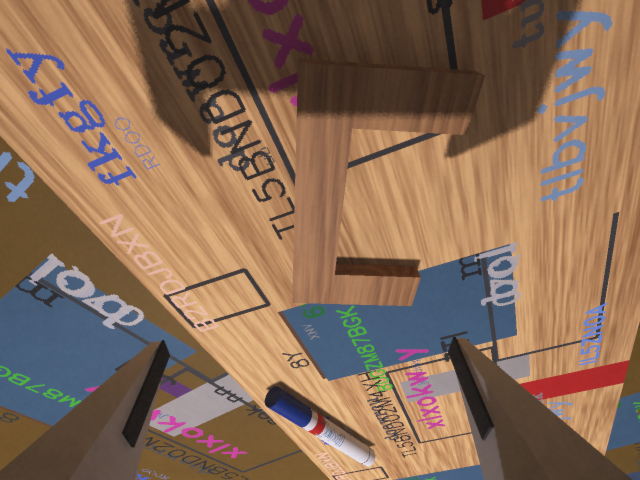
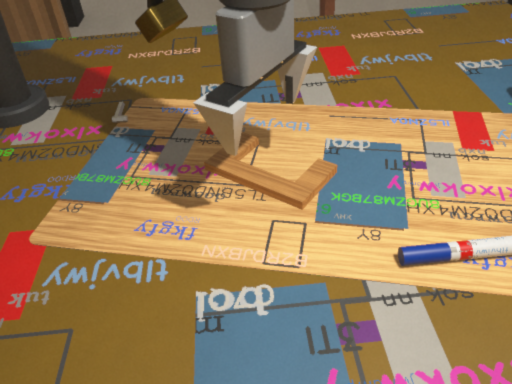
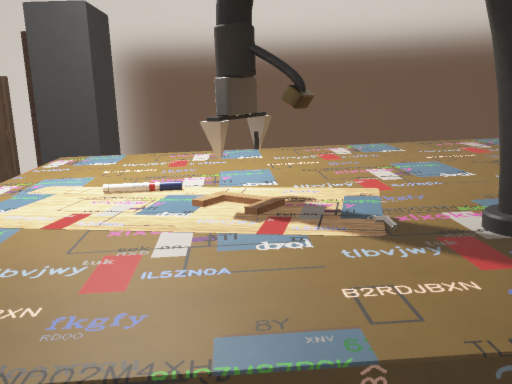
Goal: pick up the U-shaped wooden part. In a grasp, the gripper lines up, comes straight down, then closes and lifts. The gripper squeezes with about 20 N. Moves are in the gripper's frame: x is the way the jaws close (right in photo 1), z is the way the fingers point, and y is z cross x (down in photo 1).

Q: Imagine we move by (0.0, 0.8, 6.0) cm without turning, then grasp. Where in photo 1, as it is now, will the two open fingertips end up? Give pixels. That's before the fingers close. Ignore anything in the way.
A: (212, 257) and (406, 256)

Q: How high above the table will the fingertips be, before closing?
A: 1.7 cm

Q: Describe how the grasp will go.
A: The fingers miss it, and close on air.

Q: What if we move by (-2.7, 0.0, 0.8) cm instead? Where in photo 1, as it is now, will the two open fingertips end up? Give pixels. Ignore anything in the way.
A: (99, 329) and (370, 326)

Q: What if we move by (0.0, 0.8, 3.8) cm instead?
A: (201, 287) and (417, 285)
